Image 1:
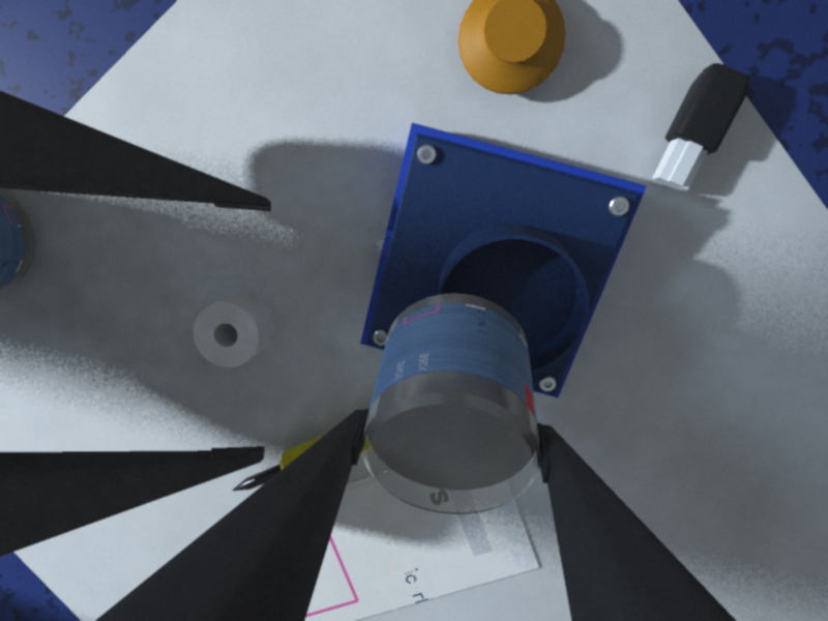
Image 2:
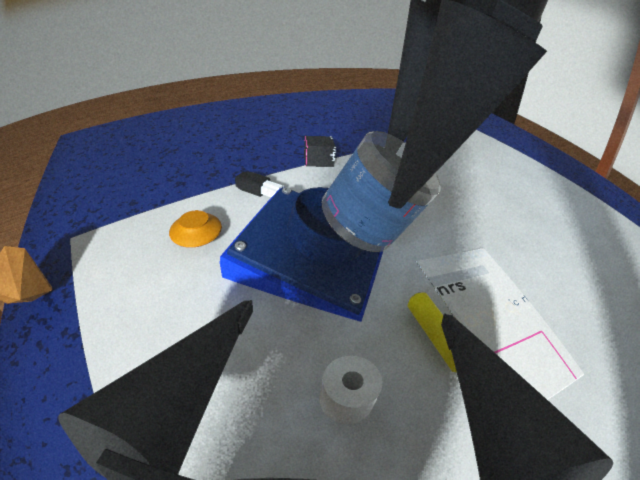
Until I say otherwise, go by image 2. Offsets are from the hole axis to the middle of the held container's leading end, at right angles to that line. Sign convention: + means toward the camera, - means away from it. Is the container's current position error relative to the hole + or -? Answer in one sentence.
The error is +.
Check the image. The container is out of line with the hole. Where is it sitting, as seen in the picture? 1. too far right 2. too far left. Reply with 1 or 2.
1
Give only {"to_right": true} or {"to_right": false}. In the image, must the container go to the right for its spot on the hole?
{"to_right": false}
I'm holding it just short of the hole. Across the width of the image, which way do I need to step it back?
To the left.
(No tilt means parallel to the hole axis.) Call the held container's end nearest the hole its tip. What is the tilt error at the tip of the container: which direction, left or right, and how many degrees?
Left, 13°
